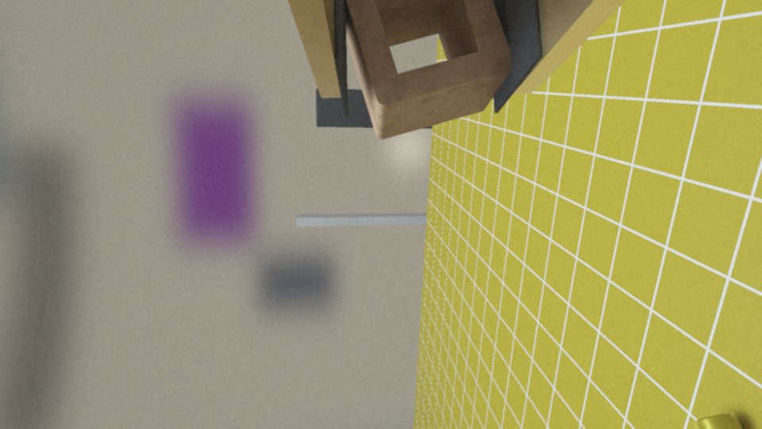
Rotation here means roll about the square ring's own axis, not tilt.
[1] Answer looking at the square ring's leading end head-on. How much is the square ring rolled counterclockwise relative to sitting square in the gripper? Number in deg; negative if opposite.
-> -15

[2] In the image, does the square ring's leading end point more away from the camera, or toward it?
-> away
